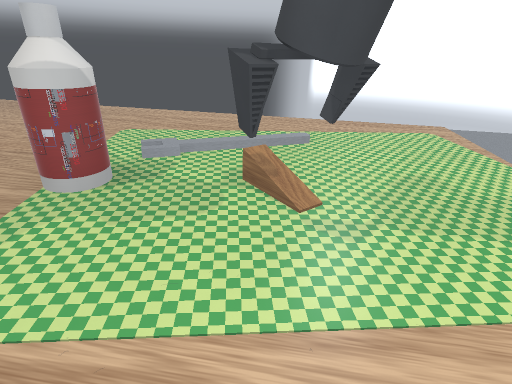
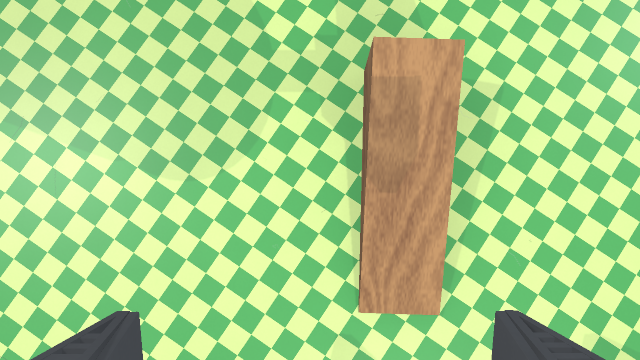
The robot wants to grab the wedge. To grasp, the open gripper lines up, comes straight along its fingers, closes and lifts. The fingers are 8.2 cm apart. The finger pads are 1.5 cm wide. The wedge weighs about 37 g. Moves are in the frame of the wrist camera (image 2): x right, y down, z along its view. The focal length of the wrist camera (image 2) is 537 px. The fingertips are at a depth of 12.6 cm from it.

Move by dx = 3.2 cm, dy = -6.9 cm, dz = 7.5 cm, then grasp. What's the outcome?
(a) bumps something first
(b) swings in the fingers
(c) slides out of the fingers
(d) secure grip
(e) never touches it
d

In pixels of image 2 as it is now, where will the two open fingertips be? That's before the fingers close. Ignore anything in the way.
[293, 95] and [512, 95]

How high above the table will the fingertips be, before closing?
1.7 cm

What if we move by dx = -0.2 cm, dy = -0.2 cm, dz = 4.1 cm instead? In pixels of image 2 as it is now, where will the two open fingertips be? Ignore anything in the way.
[180, 293] and [445, 292]

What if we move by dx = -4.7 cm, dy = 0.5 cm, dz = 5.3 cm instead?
[52, 308] and [299, 307]

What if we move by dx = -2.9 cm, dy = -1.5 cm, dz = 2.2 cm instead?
[61, 260] and [361, 260]
